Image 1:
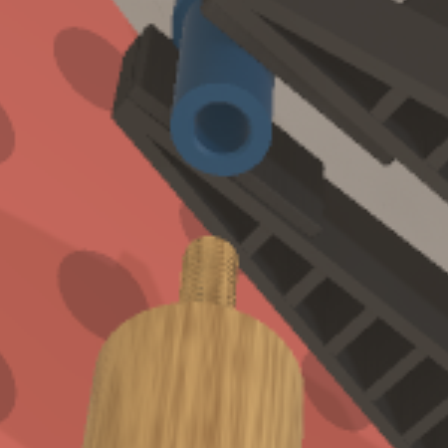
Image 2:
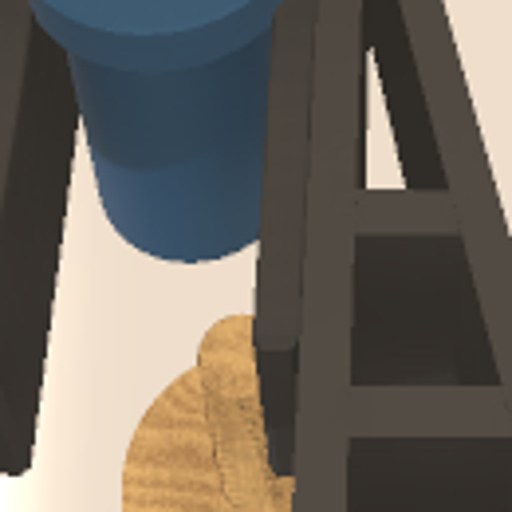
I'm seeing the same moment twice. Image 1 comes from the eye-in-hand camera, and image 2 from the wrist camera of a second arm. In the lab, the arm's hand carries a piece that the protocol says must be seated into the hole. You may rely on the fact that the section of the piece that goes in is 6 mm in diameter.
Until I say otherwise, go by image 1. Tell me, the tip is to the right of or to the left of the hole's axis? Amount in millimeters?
Right, 0.2 mm
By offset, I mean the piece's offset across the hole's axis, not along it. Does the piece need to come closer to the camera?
Yes.
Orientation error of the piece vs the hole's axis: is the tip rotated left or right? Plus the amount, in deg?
0°
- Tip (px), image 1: [210, 258]
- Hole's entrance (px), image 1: [221, 130]
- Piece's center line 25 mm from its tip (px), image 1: [197, 410]
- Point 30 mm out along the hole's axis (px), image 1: [206, 286]
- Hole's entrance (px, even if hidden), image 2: [197, 171]
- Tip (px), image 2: [240, 353]
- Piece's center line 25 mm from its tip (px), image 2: [259, 493]
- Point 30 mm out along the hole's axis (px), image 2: [229, 383]
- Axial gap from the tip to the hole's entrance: 22.8 mm
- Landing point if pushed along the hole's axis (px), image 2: [216, 186]
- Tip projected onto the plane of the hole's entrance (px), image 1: [221, 143]
